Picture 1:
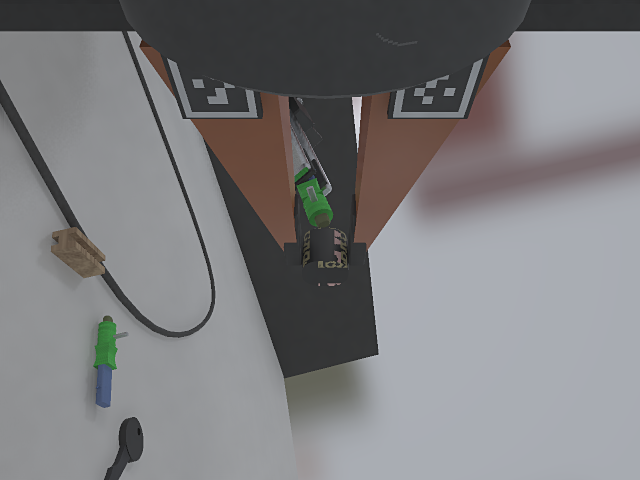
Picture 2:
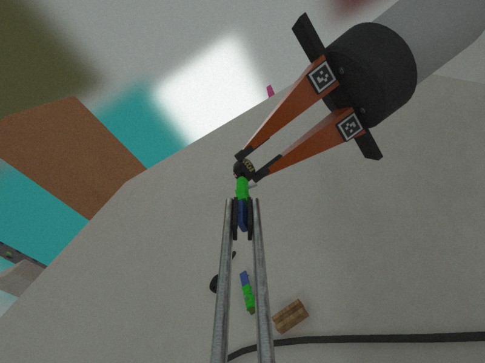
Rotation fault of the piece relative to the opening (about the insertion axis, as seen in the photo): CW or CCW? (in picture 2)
CW

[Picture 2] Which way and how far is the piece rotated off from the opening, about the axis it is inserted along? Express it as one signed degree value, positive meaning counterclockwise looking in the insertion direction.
-14°

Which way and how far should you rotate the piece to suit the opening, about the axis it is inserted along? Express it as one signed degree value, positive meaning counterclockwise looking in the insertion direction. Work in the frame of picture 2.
+14°

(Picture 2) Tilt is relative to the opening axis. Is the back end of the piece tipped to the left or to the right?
left

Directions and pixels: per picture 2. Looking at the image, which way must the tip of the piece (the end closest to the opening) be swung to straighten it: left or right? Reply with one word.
left

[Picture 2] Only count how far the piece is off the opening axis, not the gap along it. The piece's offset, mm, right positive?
-1 mm

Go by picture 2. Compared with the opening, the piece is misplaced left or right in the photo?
Left

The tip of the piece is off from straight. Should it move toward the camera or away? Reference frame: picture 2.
away

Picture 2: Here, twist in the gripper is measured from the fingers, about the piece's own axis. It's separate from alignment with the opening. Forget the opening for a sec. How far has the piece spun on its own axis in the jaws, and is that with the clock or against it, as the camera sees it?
23 degrees against the clock
